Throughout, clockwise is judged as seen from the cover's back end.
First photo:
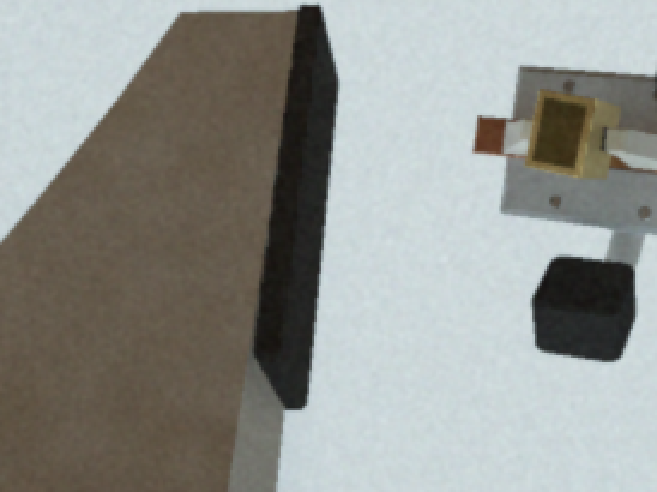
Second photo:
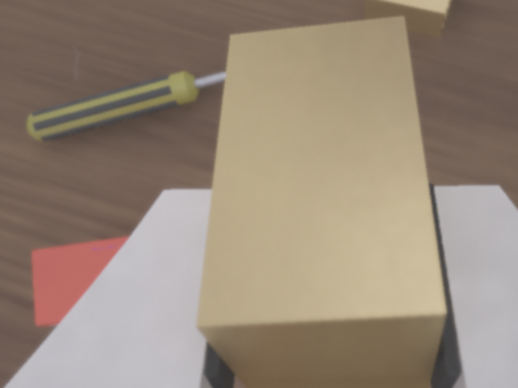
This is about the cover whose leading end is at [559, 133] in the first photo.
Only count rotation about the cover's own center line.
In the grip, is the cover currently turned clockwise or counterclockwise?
Counterclockwise
